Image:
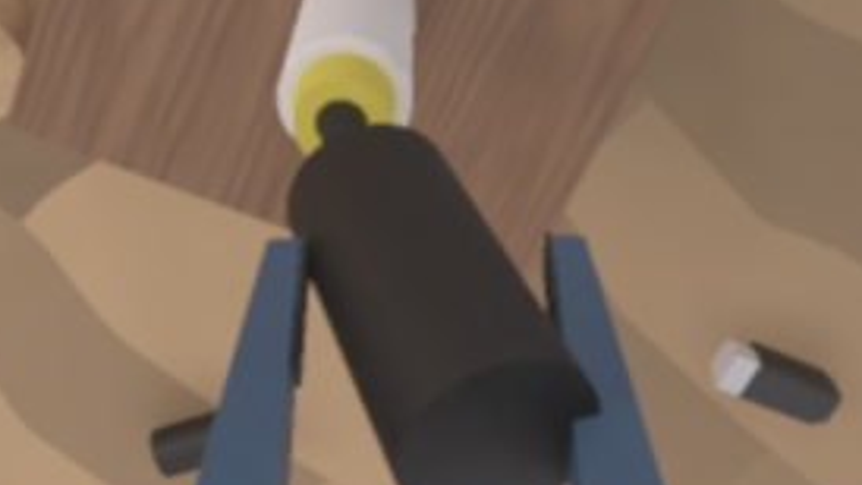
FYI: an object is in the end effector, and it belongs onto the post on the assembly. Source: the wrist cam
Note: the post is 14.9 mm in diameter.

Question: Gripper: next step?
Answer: Swing the object's rear end 18.3 degrees to the left and 3.7 degrees nearer to the camera, pivoting on its leading end. Shift the object 4.4 mm to the left and 6.2 mm further from the camera. Then slide it straight on.
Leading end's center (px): (368,197)
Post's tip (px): (338,140)
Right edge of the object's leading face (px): (448,193)
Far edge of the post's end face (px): (337,155)
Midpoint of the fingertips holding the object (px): (426,250)
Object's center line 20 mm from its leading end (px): (424,303)
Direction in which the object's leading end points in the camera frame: [-0.31, -0.55, 0.78]
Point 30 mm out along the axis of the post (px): (323,250)
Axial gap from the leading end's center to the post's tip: 28.0 mm
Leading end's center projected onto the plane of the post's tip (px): (376,101)
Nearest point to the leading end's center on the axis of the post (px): (324,241)
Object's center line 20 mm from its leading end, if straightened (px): (361,291)
